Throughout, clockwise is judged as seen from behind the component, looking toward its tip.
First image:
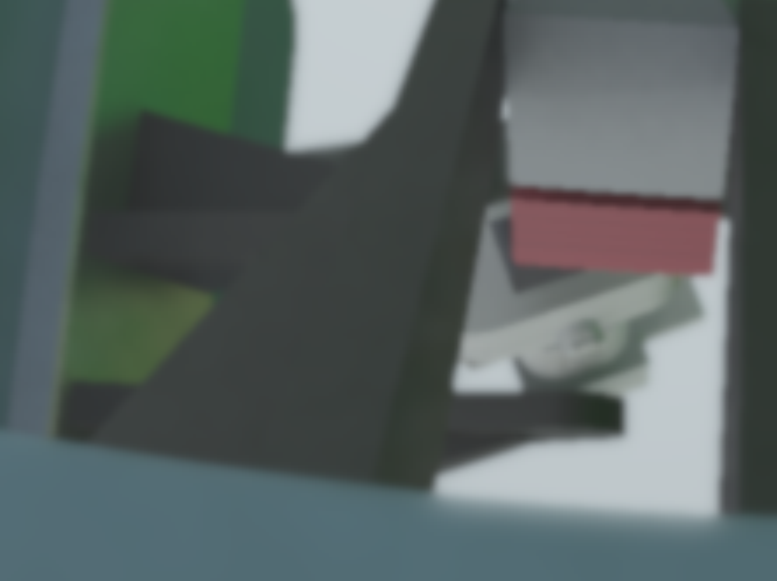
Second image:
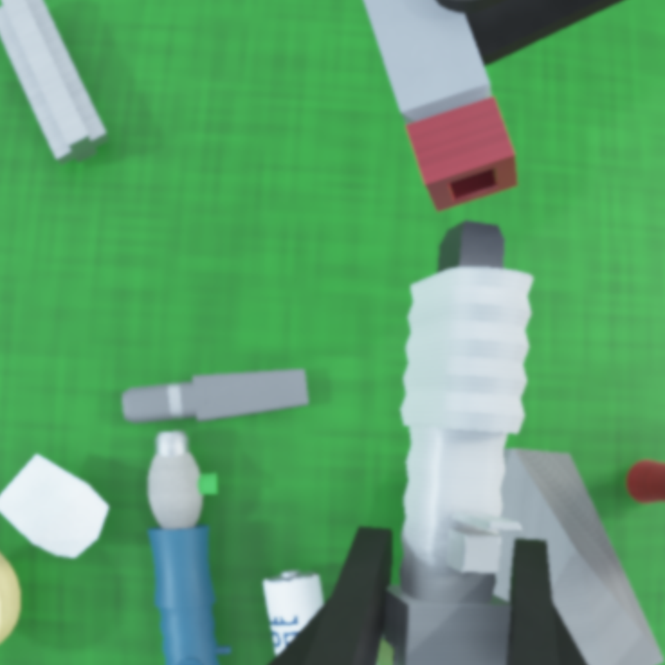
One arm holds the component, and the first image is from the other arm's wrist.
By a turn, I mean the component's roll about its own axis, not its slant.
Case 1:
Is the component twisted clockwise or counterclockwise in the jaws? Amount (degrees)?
22° clockwise
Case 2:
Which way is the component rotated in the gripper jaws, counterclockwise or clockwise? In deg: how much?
22° clockwise
